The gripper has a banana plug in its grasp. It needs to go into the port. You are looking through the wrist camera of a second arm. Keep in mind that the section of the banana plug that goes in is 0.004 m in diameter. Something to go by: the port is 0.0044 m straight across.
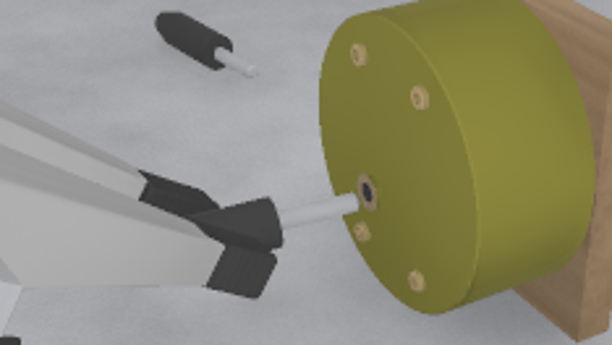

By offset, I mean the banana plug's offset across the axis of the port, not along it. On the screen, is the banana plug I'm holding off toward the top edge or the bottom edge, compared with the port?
bottom

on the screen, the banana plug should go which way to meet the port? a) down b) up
b

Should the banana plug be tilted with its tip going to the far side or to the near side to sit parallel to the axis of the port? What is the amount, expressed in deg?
Far side, 8°

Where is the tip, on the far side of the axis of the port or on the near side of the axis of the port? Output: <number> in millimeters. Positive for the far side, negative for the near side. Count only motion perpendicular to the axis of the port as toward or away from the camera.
-2
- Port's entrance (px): [367, 192]
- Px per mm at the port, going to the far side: 2.1
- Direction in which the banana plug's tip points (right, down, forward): [0.91, -0.28, 0.31]
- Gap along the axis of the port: 4 mm
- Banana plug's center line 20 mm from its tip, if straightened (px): [269, 227]
